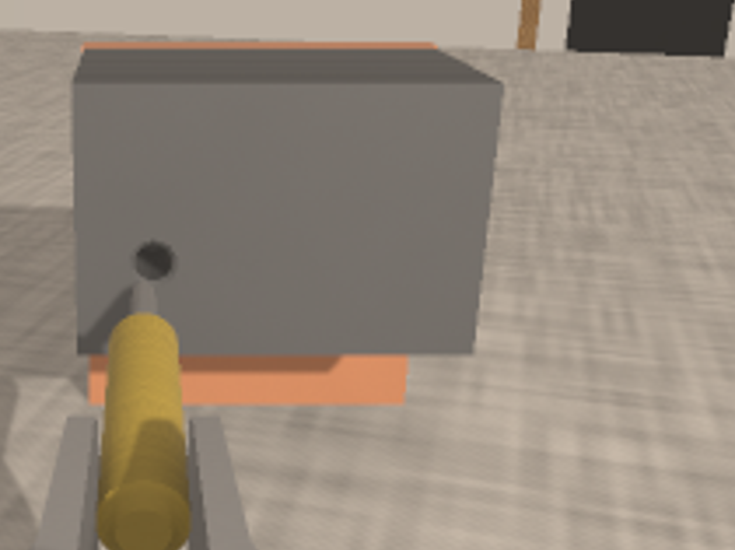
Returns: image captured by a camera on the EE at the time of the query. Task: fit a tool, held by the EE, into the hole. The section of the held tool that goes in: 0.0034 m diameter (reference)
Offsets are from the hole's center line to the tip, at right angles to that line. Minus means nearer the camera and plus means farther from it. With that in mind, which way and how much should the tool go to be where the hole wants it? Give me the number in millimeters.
-2.9 mm
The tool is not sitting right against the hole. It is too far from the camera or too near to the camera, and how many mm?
Too far from the camera, by 2.9 mm.
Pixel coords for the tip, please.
(143, 282)
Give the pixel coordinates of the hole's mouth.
(153, 264)
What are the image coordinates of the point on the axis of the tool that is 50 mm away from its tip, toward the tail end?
(143, 423)
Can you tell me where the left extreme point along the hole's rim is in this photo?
(133, 264)
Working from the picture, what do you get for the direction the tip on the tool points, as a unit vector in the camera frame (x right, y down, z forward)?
[0.00, -0.35, 0.94]
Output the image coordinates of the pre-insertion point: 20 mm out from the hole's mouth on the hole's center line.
(154, 308)
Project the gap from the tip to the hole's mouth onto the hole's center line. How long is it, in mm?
0.1 mm
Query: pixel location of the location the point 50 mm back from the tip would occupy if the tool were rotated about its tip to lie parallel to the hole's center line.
(143, 423)
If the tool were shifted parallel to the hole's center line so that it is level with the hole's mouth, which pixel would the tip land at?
(143, 281)
